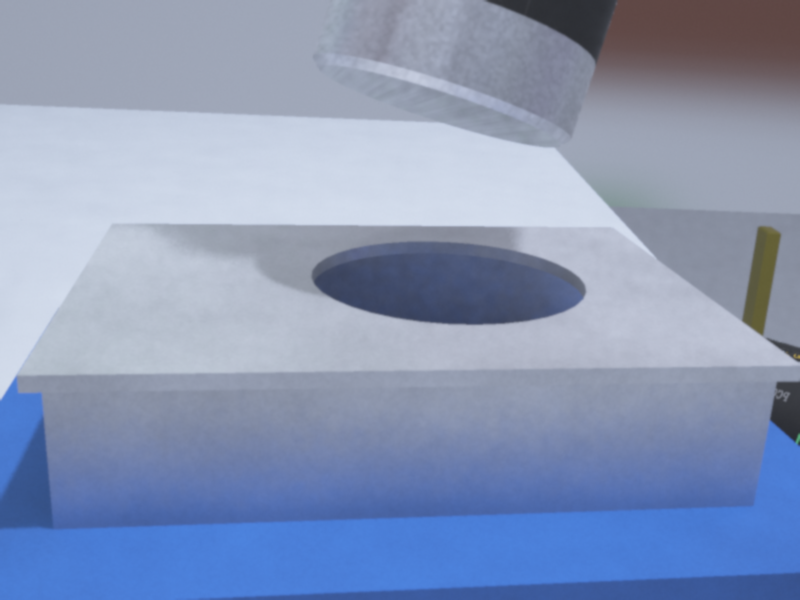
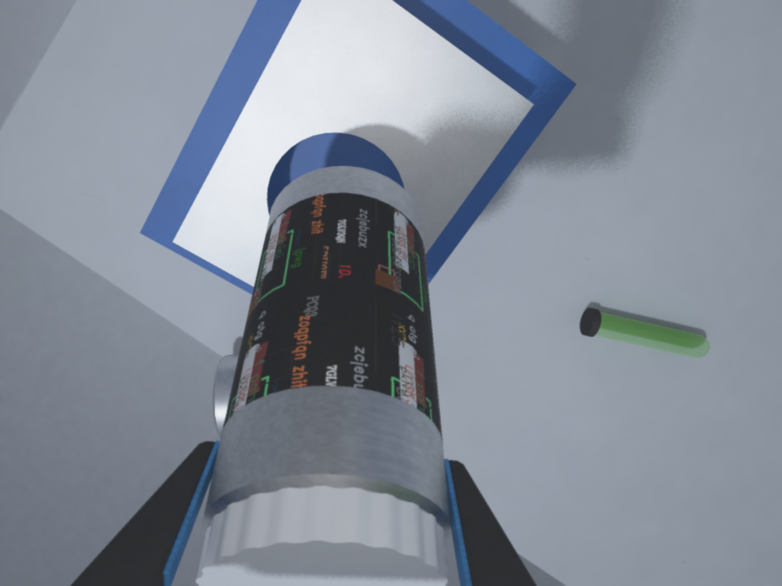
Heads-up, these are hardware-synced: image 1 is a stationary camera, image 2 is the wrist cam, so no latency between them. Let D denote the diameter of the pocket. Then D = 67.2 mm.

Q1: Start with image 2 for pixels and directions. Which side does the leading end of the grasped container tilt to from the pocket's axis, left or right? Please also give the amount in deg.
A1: Left, 3.7°
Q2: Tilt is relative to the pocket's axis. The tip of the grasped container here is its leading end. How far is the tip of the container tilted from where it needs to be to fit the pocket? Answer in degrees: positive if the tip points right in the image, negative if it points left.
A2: -3.7°
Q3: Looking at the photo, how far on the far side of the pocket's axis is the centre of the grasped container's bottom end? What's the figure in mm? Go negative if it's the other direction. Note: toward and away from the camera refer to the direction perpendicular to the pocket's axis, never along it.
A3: -1.4
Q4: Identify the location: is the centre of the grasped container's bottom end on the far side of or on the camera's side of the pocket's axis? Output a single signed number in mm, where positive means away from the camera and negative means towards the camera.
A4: -1.4
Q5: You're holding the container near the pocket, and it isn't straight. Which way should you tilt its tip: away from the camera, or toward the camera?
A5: away
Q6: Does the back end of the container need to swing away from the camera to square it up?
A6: No
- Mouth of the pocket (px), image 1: (448, 277)
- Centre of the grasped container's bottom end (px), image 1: (438, 108)
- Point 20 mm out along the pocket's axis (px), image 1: (452, 197)
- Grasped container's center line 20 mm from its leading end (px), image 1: (465, 26)
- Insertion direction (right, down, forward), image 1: [-0.04, 0.95, 0.32]
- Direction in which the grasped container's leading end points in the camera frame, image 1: [-0.30, 0.95, 0.09]
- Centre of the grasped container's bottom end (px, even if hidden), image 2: (346, 229)
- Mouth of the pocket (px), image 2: (336, 203)
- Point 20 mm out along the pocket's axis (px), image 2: (333, 215)
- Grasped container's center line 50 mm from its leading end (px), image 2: (341, 316)
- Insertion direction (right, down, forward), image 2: [-0.02, -0.41, 0.91]
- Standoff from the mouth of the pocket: 40.4 mm
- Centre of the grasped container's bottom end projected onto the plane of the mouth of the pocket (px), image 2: (350, 203)
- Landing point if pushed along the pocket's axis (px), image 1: (430, 271)
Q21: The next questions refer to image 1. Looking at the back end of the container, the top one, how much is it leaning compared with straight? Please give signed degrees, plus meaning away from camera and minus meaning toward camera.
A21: +14.0°
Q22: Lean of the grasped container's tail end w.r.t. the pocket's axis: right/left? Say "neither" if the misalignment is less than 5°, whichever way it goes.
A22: Right
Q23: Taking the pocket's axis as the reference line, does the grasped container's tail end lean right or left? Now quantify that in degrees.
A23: Right, 14.6°
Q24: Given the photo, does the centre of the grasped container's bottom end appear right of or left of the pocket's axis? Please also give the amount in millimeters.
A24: Left, 4.6 mm
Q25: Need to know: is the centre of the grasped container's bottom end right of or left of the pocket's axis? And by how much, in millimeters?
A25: Left, 4.6 mm
